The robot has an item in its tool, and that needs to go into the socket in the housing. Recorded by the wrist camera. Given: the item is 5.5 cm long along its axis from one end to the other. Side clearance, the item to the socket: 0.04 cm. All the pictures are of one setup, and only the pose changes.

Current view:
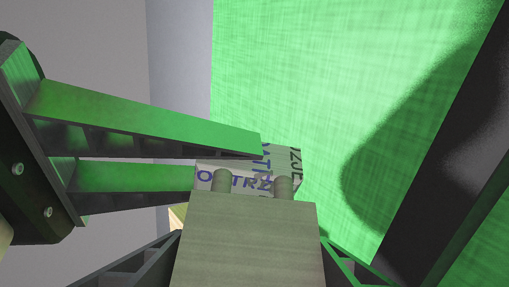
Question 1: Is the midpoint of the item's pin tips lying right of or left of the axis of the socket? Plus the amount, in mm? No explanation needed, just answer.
0.9 mm right
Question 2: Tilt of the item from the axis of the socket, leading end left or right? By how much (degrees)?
0°
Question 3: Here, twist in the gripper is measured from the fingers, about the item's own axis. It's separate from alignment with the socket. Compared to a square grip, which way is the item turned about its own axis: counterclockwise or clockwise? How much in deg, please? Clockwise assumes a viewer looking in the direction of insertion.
6° clockwise
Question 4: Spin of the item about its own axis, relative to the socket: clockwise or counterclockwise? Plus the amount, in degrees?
4° counterclockwise
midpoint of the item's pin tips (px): (253, 176)
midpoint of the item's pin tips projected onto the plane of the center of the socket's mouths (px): (253, 173)
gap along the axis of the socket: 1.8 mm

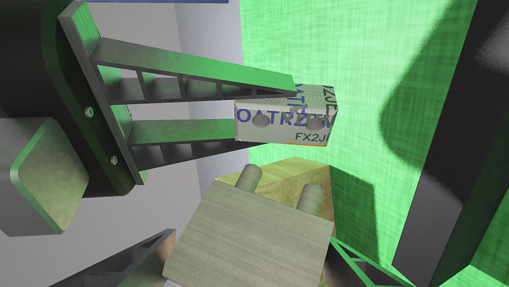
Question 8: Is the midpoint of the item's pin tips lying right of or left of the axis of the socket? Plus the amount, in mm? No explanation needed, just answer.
2.6 mm left
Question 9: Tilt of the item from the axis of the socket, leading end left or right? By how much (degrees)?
20° right
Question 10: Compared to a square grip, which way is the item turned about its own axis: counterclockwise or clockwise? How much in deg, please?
6° counterclockwise
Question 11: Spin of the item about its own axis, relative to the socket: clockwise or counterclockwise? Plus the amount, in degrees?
4° counterclockwise
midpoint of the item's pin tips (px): (283, 178)
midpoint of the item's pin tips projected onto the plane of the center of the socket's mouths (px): (282, 126)
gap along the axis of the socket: 33.9 mm

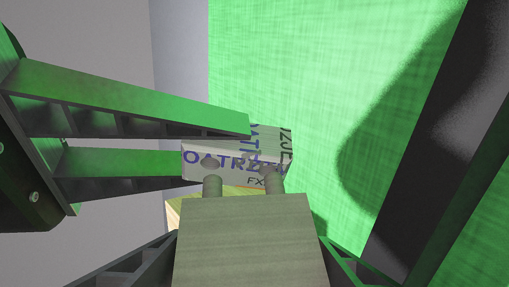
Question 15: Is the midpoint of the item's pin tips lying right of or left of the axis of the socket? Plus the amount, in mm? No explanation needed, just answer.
2.2 mm right
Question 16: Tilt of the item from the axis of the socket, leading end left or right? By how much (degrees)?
7° left
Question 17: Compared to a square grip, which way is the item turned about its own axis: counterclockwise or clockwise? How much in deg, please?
0°
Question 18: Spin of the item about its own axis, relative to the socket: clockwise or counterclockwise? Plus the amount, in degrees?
7° counterclockwise
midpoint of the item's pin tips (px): (243, 178)
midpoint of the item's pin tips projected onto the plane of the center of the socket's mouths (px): (243, 167)
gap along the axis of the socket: 6.3 mm

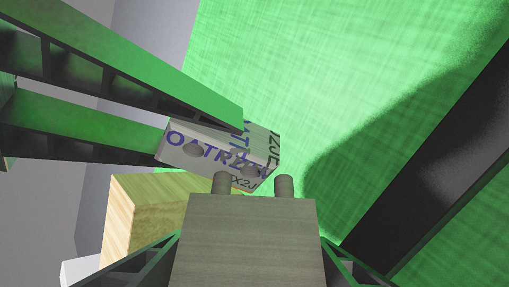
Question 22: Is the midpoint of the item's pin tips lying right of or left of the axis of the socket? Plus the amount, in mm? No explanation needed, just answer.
15.0 mm right
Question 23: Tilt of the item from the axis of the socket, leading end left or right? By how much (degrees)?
2° left
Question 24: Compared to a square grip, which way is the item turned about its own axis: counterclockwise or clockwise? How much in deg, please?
0°
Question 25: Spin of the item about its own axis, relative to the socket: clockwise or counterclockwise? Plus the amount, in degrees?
26° counterclockwise
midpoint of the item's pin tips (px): (253, 177)
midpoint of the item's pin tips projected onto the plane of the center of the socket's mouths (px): (253, 173)
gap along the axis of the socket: 2.4 mm

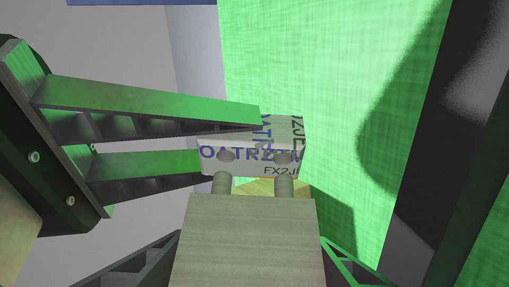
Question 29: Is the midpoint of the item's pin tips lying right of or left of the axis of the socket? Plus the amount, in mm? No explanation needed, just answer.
0.0 mm
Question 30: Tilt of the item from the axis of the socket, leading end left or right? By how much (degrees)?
0°
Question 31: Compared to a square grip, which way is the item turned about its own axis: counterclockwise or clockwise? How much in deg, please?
0°
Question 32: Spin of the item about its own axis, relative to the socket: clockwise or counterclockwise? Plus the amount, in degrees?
0°
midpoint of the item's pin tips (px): (253, 177)
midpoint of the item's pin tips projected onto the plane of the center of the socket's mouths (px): (254, 158)
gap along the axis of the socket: 11.7 mm

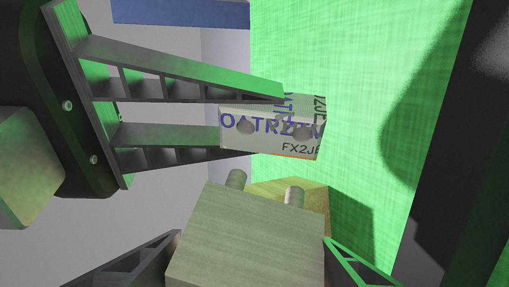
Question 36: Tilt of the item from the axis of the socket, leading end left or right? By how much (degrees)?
3° right
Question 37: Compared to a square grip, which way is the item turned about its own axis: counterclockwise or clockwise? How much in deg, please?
9° clockwise
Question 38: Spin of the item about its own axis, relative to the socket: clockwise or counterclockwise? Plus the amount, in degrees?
9° clockwise
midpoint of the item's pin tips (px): (266, 182)
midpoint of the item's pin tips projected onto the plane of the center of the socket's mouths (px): (271, 152)
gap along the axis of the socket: 20.9 mm

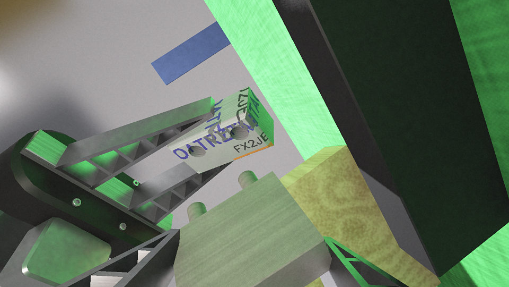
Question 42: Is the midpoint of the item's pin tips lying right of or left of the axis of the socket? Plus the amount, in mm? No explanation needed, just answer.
5.9 mm right
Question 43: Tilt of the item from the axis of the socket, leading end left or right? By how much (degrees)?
19° left
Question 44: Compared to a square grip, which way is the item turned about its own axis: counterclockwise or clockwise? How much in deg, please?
27° counterclockwise
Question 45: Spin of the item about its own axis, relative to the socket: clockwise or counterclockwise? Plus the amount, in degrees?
10° clockwise
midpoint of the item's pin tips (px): (221, 192)
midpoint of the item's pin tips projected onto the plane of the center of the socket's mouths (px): (227, 152)
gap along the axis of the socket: 26.3 mm

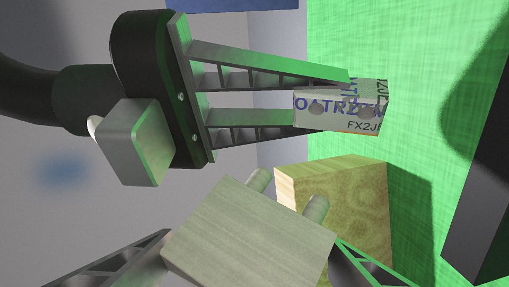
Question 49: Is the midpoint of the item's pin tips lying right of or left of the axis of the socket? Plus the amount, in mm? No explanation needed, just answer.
18.5 mm left
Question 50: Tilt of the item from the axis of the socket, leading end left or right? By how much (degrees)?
16° right
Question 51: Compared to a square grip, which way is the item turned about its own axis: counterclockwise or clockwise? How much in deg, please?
0°
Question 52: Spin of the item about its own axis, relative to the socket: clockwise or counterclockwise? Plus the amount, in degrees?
7° clockwise
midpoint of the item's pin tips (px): (291, 186)
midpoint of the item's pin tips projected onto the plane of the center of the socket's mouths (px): (308, 106)
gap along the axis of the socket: 59.7 mm
